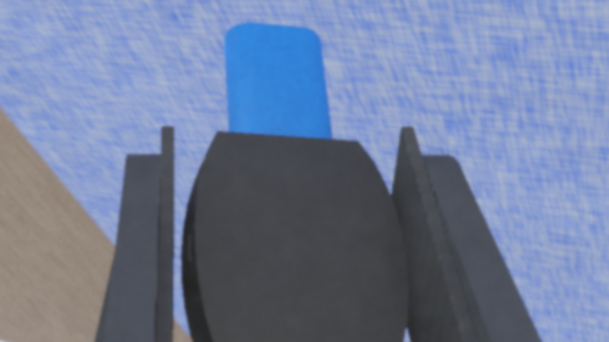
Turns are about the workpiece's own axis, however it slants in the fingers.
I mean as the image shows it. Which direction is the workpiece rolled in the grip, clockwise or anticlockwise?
Clockwise
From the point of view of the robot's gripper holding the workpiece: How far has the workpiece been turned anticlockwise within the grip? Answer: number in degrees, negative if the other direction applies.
-10
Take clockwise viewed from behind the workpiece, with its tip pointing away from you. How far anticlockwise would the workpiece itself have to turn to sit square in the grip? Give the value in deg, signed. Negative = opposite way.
10
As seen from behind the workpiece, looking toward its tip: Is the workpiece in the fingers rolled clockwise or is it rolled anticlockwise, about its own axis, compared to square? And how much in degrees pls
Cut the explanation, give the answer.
10 degrees clockwise
